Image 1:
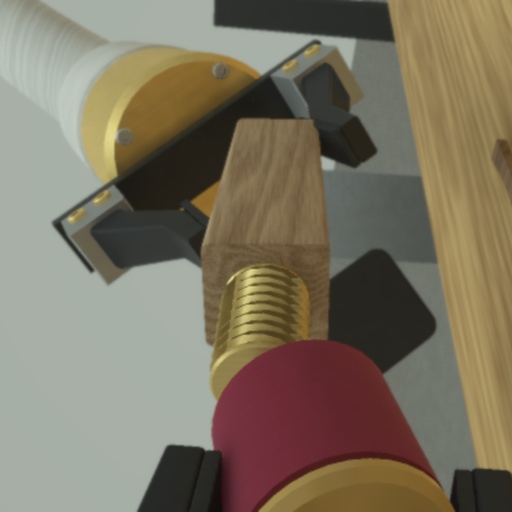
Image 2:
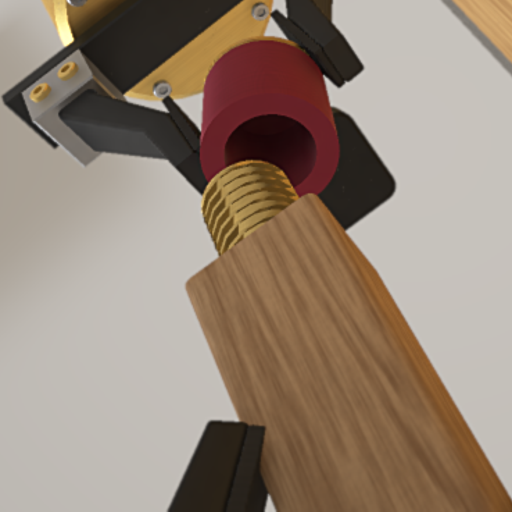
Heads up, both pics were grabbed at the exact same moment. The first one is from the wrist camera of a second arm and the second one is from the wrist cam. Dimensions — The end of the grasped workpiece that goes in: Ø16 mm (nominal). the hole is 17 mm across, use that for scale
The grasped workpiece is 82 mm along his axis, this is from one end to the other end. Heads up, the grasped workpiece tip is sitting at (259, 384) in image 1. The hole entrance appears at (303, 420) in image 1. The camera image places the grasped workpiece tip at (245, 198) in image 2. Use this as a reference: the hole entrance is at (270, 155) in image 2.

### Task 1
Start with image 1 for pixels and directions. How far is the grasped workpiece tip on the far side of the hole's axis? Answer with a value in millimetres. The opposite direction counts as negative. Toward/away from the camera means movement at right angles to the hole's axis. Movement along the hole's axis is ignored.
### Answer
1
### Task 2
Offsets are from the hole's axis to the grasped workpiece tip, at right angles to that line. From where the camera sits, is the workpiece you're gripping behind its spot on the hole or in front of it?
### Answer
Behind
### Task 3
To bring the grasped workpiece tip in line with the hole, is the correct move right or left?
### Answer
Right
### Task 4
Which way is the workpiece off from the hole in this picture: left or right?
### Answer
left
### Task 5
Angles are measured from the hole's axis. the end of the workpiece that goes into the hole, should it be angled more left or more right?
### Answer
right
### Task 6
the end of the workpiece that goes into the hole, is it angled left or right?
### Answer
left
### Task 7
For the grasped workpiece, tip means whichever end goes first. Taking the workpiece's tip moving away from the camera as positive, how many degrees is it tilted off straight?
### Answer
5.6°
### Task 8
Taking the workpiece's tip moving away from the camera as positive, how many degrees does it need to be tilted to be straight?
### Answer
-5.6°
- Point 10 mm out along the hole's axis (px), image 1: (290, 381)
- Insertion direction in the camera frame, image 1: [0.24, 0.29, -0.92]
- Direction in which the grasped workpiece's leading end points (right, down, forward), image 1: [0.04, 0.44, -0.90]
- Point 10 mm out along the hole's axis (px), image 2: (273, 184)
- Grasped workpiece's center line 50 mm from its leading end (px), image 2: (354, 414)
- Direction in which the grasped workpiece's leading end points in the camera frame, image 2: [-0.42, -0.48, 0.77]
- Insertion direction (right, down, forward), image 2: [-0.19, -0.49, 0.85]
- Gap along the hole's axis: 13 mm
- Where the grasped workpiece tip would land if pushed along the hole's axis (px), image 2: (244, 157)
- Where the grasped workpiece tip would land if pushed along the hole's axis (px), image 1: (273, 439)
